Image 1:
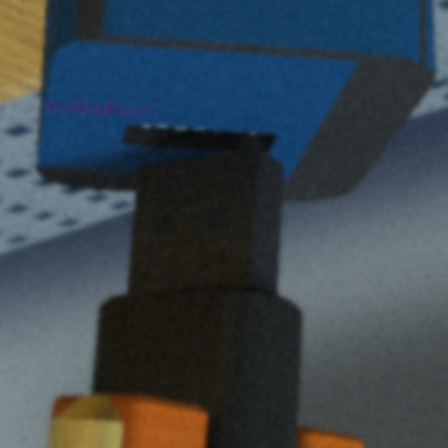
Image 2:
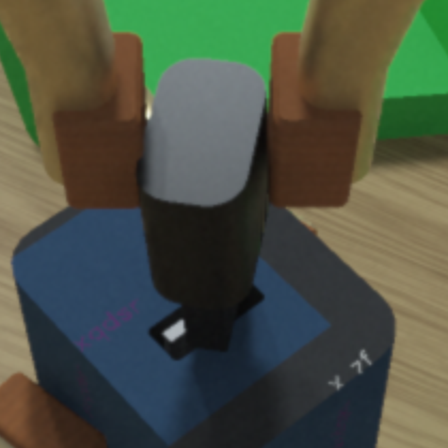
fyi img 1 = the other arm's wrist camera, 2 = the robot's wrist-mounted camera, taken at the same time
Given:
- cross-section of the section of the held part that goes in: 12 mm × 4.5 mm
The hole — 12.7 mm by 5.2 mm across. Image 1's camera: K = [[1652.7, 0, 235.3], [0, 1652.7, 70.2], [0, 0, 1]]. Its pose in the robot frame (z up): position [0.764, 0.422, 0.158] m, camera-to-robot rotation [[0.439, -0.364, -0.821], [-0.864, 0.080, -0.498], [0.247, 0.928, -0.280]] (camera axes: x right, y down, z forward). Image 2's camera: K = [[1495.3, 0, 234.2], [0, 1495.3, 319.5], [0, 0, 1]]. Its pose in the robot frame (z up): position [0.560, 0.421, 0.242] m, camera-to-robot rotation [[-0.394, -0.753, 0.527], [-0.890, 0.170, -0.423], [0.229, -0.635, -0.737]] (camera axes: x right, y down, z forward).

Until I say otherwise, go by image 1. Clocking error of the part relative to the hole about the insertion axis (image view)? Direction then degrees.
CCW 39.0 deg

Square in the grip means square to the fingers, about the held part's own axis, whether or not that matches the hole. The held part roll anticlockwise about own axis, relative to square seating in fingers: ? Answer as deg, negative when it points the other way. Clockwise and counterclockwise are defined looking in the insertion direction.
-11.4

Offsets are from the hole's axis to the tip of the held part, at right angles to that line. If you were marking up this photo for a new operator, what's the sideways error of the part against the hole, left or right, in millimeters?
Right, 1.0 mm

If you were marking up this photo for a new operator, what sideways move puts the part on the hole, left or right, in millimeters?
Left, 1.0 mm

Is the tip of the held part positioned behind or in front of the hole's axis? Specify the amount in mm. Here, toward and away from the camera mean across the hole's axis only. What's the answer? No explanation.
behind, 0.7 mm

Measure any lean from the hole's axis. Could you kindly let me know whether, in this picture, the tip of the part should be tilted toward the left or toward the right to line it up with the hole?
The tip should be tilted toward the left.

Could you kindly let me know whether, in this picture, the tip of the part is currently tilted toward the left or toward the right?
The tip is tilted toward the right.
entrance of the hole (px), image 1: (199, 139)
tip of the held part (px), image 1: (210, 163)
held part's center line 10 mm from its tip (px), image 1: (202, 279)
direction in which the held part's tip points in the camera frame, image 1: [0.06, -0.93, 0.37]
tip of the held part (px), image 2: (217, 302)
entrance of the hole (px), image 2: (206, 314)
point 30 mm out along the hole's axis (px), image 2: (201, 136)
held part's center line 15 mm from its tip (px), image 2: (210, 223)
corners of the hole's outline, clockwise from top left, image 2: (145, 331), (236, 267), (267, 297), (176, 363)
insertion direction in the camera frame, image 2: [0.00, 0.53, 0.85]
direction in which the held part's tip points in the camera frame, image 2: [0.04, 0.51, 0.86]
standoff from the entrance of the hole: 1.9 mm
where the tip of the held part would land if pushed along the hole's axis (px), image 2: (217, 312)
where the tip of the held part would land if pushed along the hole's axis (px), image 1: (210, 142)

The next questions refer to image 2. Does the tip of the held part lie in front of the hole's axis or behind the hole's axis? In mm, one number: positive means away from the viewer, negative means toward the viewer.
0.2
